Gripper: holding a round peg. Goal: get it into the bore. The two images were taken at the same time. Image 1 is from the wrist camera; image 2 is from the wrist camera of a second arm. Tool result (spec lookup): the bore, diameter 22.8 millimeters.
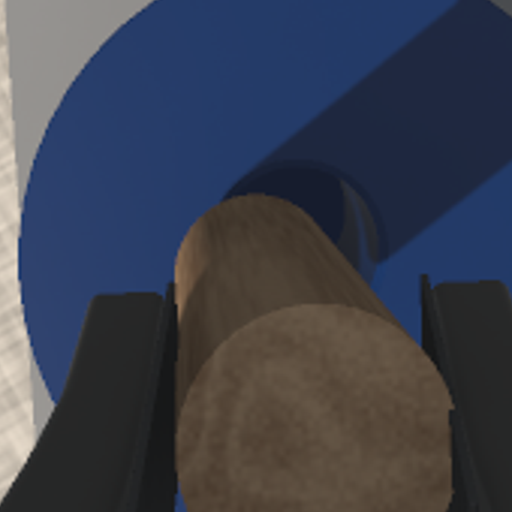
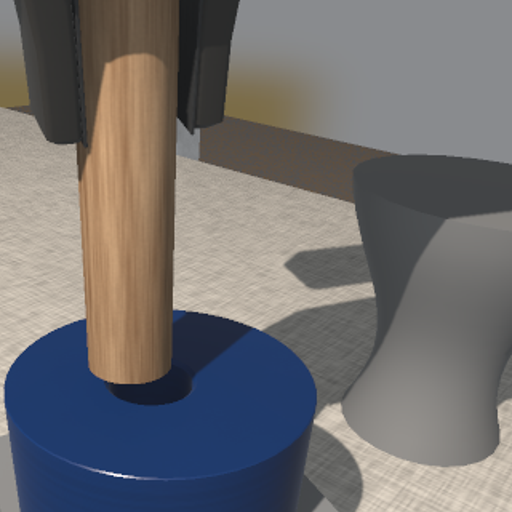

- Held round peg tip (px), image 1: [254, 275]
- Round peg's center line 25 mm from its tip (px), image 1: [267, 309]
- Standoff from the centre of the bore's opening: 7 mm
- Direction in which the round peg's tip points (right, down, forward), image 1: [-0.07, 0.10, 0.99]
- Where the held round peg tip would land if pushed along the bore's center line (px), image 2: [130, 386]
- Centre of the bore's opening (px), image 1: [297, 251]
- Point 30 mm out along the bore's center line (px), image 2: [152, 275]
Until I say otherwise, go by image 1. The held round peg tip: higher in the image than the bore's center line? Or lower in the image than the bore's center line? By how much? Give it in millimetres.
2 mm lower
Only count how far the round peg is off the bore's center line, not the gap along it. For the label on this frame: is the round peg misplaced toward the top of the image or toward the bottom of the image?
Bottom
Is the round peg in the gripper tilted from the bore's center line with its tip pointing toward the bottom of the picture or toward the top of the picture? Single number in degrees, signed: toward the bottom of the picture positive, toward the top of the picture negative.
2
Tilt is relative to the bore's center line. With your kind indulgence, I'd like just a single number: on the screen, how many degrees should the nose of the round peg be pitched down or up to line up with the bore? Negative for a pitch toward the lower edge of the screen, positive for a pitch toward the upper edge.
+2°
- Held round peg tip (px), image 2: [130, 363]
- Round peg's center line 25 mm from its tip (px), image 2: [128, 271]
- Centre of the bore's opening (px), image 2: [151, 378]
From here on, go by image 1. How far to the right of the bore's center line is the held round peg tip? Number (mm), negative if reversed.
-6
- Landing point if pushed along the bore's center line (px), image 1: [252, 266]
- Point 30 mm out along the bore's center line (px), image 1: [318, 295]
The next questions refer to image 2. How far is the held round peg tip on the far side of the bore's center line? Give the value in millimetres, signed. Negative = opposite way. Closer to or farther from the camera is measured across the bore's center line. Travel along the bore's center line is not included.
-4
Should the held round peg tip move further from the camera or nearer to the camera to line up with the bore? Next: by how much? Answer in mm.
4 mm further
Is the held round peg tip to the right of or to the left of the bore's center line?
Left
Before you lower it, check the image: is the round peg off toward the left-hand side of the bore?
Yes
